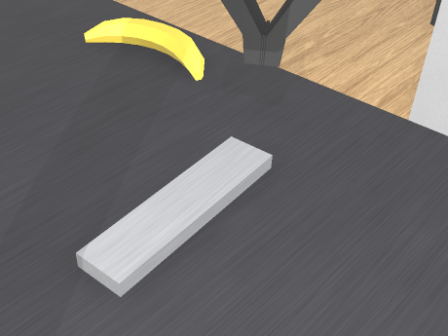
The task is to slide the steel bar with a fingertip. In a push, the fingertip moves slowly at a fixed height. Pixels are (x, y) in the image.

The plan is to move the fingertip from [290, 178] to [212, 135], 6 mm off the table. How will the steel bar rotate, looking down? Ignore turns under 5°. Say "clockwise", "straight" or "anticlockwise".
anticlockwise
